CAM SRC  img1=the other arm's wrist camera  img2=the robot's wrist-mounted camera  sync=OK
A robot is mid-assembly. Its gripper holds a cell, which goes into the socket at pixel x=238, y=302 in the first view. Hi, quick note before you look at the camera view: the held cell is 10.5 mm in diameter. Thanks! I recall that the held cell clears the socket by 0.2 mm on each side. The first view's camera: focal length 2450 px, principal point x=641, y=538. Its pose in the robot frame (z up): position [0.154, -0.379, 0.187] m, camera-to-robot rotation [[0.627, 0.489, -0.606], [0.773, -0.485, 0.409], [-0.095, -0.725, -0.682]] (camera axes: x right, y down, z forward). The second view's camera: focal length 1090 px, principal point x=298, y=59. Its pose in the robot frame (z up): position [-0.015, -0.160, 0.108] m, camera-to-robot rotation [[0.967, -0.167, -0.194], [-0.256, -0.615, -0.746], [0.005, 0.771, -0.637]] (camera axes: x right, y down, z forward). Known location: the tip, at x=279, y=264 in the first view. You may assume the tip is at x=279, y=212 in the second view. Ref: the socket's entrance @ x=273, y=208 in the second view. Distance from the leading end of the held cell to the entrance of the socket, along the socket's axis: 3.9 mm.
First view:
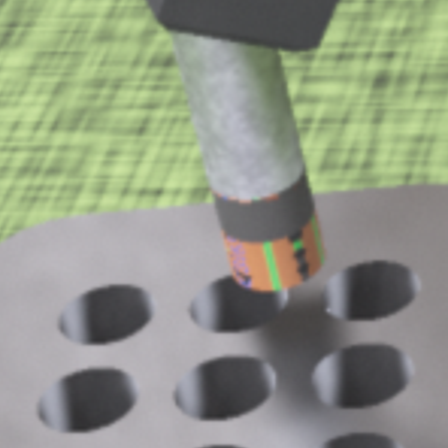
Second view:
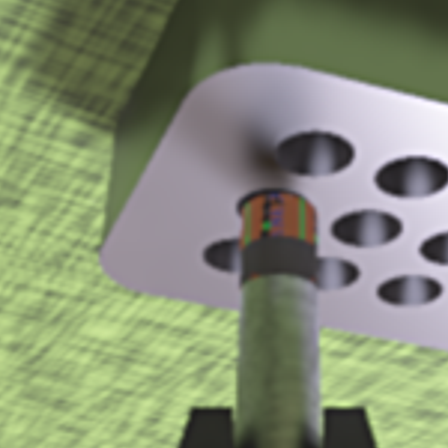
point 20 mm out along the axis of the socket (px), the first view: x=199, y=153
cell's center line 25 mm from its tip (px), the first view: x=232, y=70
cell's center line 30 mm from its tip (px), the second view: x=278, y=426
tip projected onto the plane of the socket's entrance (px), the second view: x=279, y=188
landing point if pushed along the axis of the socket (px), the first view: x=286, y=291
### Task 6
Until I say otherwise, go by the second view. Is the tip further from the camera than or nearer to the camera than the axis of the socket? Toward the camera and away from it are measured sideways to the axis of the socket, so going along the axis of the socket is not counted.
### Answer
nearer
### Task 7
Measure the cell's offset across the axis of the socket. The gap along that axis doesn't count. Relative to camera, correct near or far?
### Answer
Far
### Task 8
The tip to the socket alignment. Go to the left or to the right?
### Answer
left
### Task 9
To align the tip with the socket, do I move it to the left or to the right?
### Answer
left
